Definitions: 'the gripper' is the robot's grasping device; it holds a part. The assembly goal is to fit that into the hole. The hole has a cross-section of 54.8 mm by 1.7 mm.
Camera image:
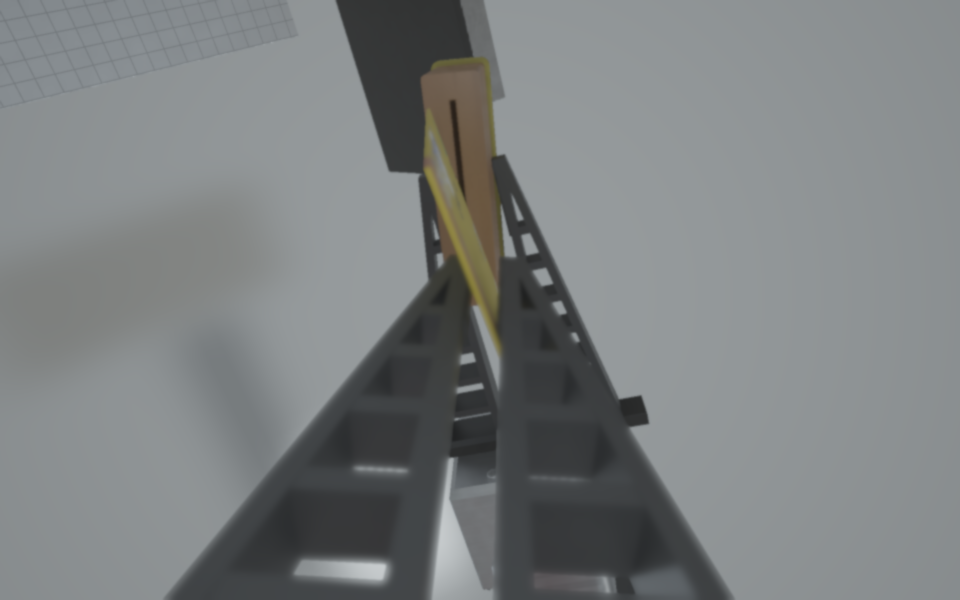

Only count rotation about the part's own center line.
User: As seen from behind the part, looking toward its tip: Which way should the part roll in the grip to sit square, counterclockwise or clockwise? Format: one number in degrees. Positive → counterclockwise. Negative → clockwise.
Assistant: -22

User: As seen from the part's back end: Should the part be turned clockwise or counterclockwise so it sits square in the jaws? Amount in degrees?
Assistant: clockwise, 22 degrees

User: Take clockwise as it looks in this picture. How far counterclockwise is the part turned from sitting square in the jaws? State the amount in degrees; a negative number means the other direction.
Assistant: 22

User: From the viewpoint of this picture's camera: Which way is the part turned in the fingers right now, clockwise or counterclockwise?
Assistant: counterclockwise
